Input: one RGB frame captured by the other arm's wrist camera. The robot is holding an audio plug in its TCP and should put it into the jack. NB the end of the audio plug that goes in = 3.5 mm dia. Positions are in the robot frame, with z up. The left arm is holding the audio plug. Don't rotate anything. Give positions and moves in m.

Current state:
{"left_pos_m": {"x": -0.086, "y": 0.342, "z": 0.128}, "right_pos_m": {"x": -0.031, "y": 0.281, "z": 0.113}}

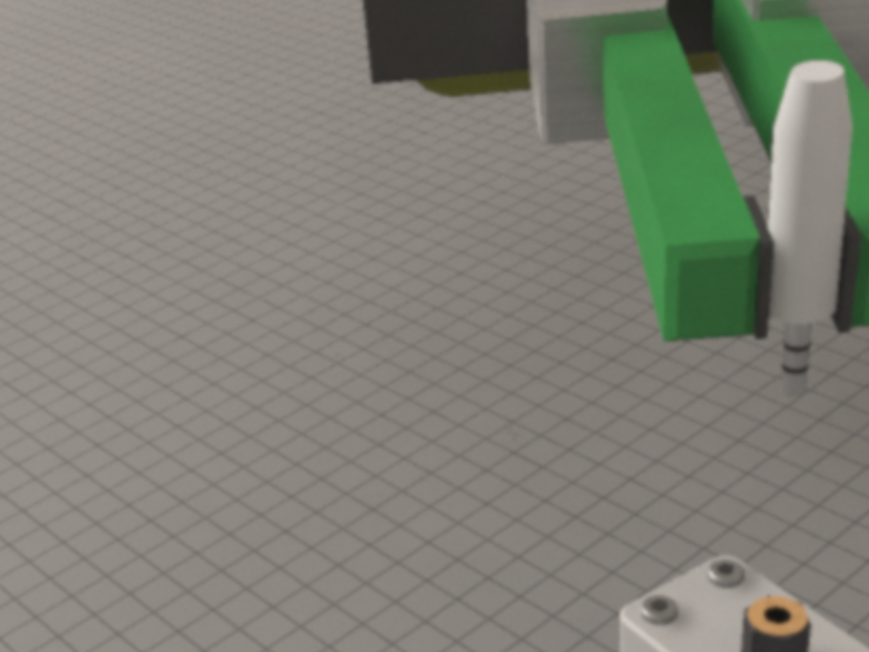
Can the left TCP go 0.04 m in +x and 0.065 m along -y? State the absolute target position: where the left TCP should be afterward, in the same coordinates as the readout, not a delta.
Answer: {"x": -0.046, "y": 0.277, "z": 0.128}
